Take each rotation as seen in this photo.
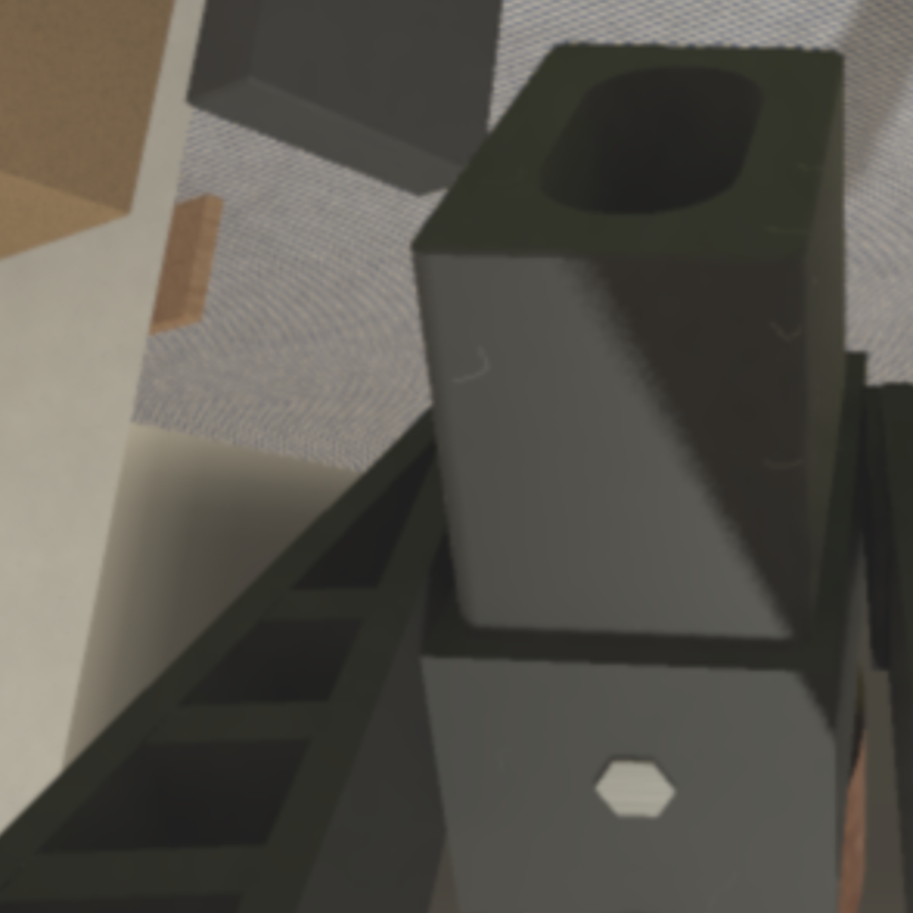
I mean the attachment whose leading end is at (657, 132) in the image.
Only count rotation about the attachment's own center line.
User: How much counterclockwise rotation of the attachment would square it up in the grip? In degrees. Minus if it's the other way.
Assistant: 5.7

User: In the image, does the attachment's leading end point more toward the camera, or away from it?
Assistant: toward
